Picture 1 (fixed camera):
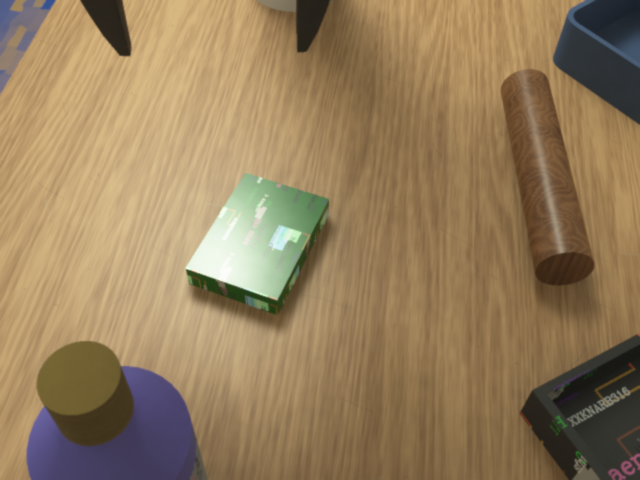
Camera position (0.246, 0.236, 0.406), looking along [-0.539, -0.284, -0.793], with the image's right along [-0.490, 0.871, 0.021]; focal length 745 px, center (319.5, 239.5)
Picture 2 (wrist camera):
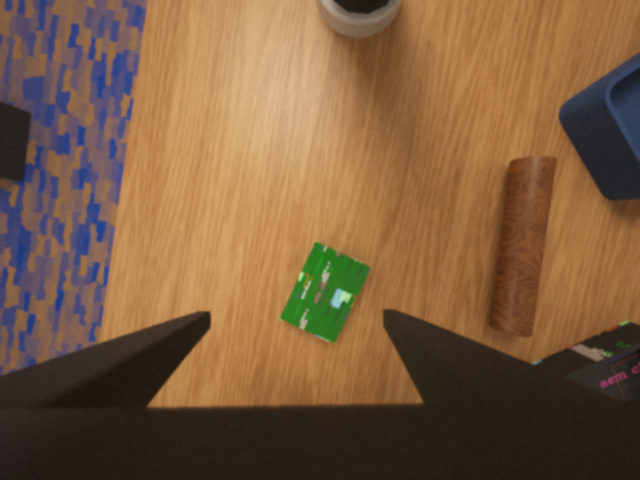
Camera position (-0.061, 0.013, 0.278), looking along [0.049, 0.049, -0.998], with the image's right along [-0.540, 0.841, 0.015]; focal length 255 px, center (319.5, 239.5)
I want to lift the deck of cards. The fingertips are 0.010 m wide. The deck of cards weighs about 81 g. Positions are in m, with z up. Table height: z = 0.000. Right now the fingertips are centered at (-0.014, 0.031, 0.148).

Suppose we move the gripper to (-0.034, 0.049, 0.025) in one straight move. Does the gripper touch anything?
No
